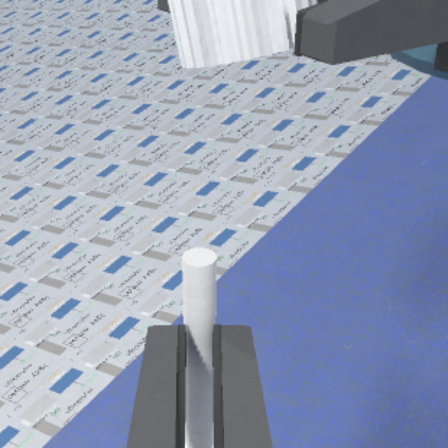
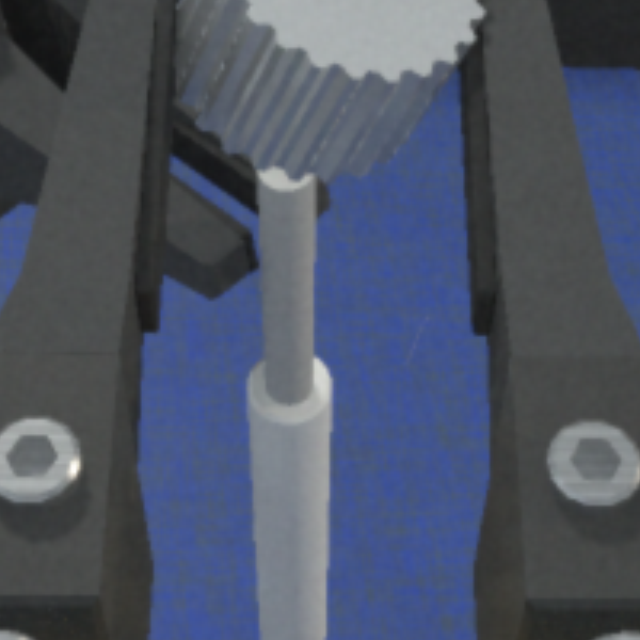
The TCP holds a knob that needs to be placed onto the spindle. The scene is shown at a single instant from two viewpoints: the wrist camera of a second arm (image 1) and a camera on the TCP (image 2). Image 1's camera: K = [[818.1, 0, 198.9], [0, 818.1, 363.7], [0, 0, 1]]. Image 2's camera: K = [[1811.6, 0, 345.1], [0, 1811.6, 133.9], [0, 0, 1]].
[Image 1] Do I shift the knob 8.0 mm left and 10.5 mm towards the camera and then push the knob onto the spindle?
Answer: Not yet. Swing the knob's tail end 12.3 degrees right and 13.8 degrees towards the camera, pivoting on its leading end. Then make that move, and slide it straight on.
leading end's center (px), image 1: (251, 51)
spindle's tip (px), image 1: (199, 256)
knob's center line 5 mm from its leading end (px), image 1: (245, 18)
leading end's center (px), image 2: (294, 70)
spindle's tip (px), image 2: (286, 166)
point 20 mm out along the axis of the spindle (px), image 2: (284, 46)
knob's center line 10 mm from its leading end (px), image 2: (332, 1)
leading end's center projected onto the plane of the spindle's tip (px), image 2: (296, 272)
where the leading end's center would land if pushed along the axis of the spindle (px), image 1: (244, 227)
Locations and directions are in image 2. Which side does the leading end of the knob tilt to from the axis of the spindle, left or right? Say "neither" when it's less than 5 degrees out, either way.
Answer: left
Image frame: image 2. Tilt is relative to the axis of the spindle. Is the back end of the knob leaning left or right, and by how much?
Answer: Right, 18.3°
